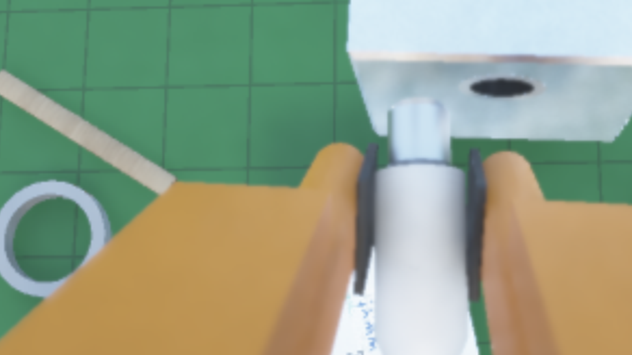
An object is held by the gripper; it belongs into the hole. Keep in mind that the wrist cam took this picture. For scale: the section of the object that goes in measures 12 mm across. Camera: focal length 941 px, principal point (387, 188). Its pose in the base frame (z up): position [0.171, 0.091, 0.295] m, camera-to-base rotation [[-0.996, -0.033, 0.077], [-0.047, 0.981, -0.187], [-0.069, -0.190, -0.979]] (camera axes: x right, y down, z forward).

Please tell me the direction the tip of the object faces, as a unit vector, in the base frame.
[0.05, -1.00, -0.02]
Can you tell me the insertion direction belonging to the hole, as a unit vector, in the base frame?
[0.00, -1.00, 0.00]
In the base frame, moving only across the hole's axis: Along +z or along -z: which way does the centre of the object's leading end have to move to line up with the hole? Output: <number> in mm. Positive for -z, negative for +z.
1.8
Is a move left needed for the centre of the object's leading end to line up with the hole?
No
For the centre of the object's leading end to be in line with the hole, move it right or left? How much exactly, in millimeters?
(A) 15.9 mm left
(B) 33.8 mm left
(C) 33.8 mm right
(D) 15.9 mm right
D
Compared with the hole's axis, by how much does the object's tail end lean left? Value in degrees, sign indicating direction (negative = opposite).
-3
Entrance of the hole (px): (502, 87)
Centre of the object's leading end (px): (418, 104)
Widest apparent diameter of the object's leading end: 43 px
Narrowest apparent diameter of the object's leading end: 13 px
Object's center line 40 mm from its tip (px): (421, 313)
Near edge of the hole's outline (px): (503, 78)
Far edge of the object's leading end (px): (419, 110)
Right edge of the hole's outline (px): (534, 88)
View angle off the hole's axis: 73 deg
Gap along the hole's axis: 4.2 mm
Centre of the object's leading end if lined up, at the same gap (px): (501, 108)
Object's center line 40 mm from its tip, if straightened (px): (409, 313)
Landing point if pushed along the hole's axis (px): (419, 83)
